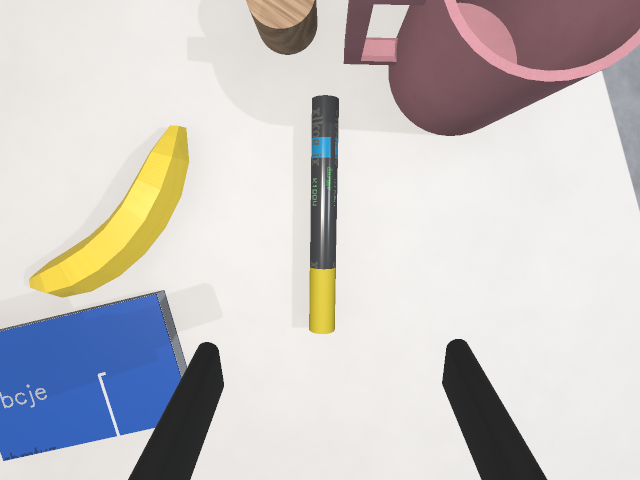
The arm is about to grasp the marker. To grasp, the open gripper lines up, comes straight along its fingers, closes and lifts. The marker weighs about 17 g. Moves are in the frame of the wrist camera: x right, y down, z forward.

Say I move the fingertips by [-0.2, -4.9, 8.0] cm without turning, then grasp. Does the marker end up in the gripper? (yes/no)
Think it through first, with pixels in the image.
Open fingertips: [257, 231] and [389, 228]
Their height above the table: 2.2 cm
Way in: clear.
Between the pads: nothing. They close 0.3 cm short of it.
Answer: no

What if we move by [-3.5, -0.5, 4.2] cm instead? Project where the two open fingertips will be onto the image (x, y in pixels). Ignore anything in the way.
[173, 322] and [336, 320]

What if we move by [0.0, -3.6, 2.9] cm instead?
[241, 258] and [419, 254]

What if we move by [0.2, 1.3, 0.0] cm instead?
[228, 402] and [448, 400]

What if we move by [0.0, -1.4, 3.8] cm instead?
[245, 304] and [413, 301]

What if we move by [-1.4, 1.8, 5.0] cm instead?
[221, 364] and [376, 362]

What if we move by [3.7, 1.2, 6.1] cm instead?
[325, 347] and [472, 345]

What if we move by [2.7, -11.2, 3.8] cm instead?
[305, 88] and [473, 83]
